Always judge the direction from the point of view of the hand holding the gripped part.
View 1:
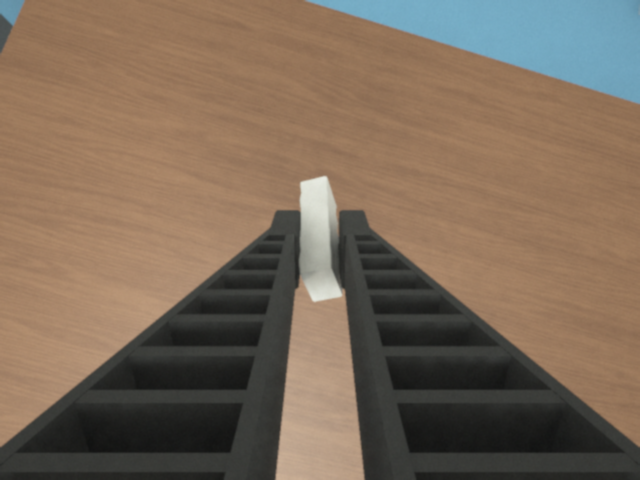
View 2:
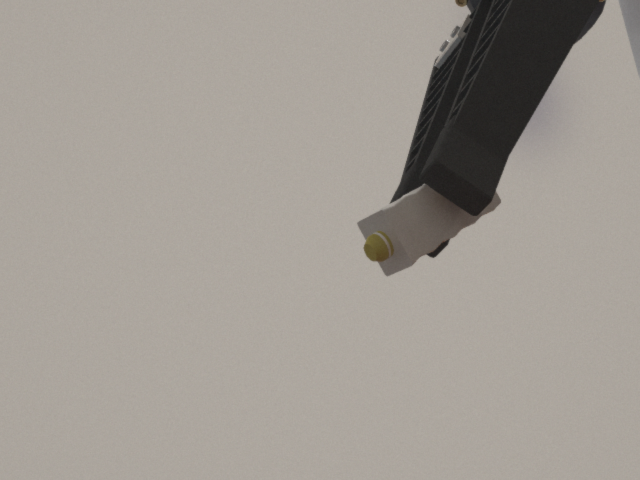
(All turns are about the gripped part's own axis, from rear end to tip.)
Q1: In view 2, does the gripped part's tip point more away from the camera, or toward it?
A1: Toward
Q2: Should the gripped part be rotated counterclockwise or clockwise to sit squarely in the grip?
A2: Clockwise
